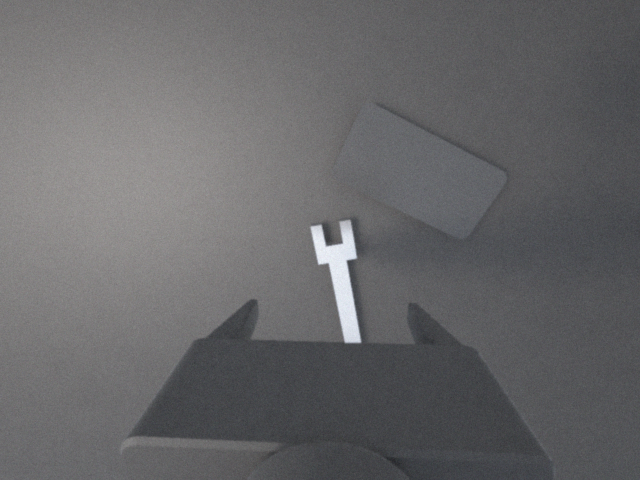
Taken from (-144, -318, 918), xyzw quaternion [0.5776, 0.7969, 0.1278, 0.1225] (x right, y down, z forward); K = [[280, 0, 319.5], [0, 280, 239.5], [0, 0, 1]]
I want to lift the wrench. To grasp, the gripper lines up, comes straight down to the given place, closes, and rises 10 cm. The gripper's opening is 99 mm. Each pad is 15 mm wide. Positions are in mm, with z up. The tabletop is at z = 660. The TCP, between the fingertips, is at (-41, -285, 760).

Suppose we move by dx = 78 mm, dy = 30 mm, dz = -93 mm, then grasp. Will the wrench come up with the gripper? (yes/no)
yes

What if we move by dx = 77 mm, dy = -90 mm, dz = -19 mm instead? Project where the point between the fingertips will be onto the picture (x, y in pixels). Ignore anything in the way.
(194, 341)

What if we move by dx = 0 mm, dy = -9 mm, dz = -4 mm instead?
(319, 303)

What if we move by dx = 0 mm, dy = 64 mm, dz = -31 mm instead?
(410, 310)

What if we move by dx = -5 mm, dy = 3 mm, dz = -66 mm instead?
(338, 262)
